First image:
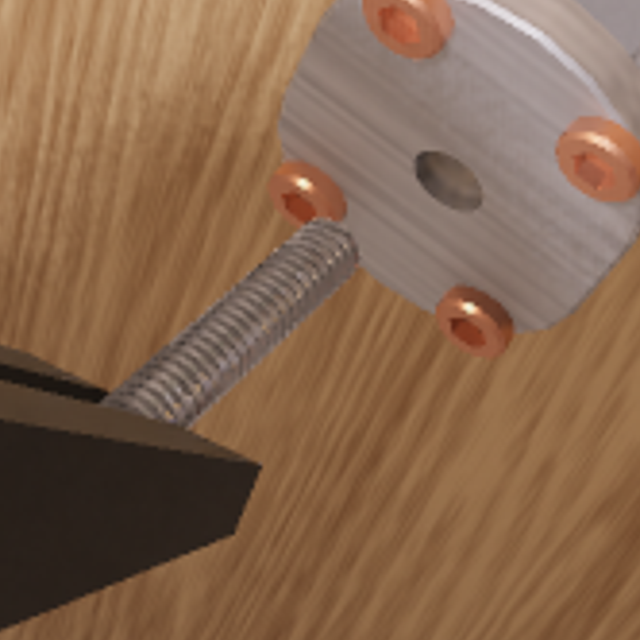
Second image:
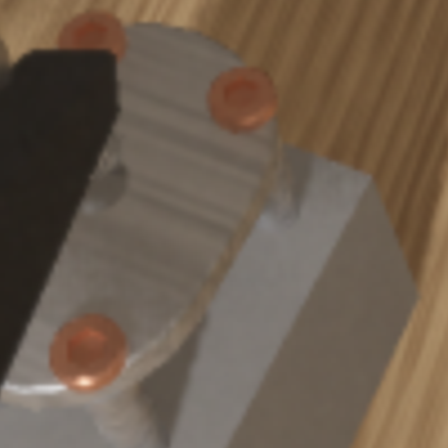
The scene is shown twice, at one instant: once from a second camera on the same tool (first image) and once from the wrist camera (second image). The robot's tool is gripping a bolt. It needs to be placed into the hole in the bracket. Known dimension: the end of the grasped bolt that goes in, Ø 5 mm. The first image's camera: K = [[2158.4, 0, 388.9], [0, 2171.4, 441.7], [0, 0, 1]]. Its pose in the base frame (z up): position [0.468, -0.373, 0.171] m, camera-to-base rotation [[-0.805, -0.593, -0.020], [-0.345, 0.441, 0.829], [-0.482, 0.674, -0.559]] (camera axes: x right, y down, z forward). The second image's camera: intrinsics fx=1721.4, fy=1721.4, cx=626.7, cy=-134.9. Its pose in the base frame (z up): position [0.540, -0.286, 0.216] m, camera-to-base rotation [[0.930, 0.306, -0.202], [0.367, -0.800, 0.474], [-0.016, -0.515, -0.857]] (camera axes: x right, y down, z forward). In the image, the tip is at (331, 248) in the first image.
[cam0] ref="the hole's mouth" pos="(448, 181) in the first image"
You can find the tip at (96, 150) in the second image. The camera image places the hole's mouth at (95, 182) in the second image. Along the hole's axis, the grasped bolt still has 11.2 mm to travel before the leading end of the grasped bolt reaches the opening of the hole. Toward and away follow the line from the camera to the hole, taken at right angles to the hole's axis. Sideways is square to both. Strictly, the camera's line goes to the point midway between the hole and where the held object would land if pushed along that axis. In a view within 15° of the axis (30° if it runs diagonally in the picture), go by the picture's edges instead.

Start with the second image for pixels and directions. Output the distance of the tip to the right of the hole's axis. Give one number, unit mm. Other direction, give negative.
1
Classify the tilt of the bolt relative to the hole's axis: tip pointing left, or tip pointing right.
right
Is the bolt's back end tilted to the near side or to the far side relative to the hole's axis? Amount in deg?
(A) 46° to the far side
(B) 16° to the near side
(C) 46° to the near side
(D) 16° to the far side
B
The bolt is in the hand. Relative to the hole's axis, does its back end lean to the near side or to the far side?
near side
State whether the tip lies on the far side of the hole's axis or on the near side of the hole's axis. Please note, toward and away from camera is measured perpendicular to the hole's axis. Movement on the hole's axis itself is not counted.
near side
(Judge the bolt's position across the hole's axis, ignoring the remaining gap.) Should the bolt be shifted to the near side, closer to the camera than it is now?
No
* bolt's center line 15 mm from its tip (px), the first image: (216, 351)
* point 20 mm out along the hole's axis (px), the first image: (301, 375)
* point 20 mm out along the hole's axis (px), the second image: (41, 70)
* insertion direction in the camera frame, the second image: [-0.03, 0.60, 0.80]
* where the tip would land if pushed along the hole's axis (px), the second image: (123, 208)
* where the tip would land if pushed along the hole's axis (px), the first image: (412, 142)
